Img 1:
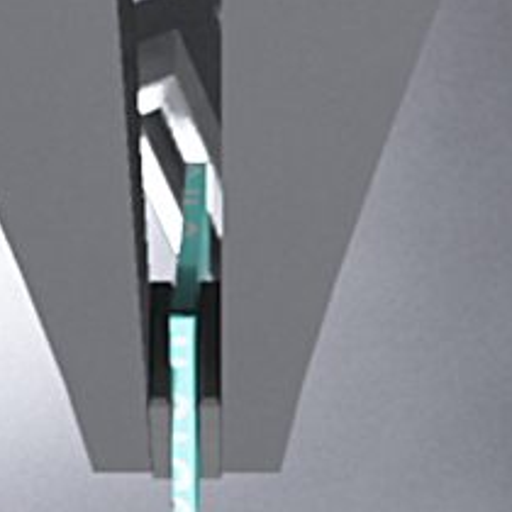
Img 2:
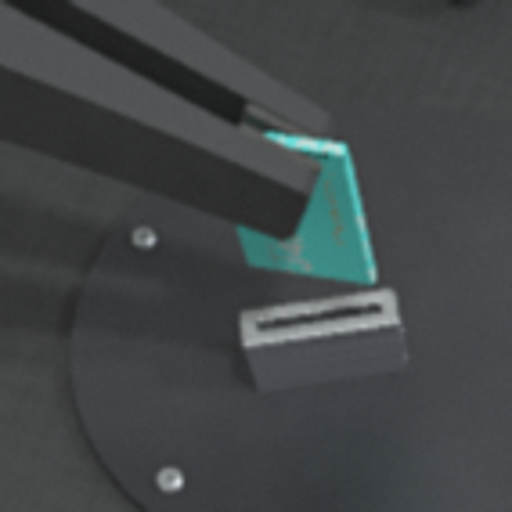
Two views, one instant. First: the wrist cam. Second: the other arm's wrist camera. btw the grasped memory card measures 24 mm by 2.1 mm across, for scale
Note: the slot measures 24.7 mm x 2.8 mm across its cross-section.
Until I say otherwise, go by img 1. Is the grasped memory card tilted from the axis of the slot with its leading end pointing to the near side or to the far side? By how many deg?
Near side, 1°

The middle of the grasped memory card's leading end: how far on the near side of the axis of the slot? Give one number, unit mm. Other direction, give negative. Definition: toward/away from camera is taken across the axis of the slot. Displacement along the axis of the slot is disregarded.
-0.8

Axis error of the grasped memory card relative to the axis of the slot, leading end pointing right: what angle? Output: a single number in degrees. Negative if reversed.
+2

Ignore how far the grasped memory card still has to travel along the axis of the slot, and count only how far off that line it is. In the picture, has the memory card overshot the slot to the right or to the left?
It has overshot to the right.

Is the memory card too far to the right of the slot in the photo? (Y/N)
Y

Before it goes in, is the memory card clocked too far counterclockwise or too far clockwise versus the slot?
clockwise

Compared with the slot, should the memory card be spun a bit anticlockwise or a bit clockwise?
anticlockwise

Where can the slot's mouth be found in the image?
[191, 207]

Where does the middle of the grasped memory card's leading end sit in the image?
[199, 261]

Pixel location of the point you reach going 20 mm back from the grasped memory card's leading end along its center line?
[189, 360]

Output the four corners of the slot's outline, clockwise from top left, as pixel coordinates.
[136, 116], [160, 107], [244, 293], [221, 301]

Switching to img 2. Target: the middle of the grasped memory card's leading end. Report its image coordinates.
[312, 271]

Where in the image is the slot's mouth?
[318, 316]

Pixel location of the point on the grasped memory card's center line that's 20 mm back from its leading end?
[290, 191]

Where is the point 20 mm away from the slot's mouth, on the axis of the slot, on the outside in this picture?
[297, 238]

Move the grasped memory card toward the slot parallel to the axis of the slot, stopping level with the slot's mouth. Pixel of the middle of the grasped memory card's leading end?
[323, 313]

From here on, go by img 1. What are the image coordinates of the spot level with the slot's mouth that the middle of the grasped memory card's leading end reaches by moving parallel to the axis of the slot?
[200, 214]

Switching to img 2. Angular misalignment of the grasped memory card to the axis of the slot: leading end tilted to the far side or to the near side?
Far side
